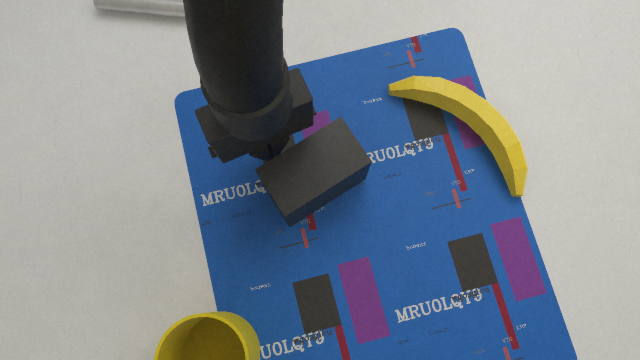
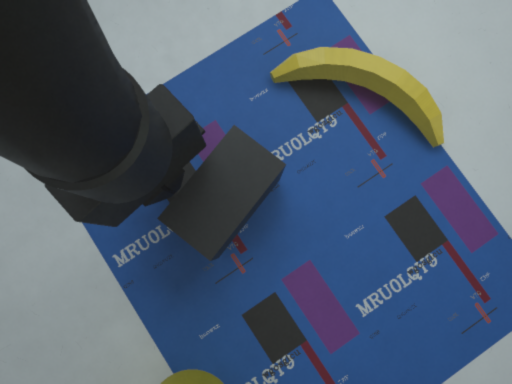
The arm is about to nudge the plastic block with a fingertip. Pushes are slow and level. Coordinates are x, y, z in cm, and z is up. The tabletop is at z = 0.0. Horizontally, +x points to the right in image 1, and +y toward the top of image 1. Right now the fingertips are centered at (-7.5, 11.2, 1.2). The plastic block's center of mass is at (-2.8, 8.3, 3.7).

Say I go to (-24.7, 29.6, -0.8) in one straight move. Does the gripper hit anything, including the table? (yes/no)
yes
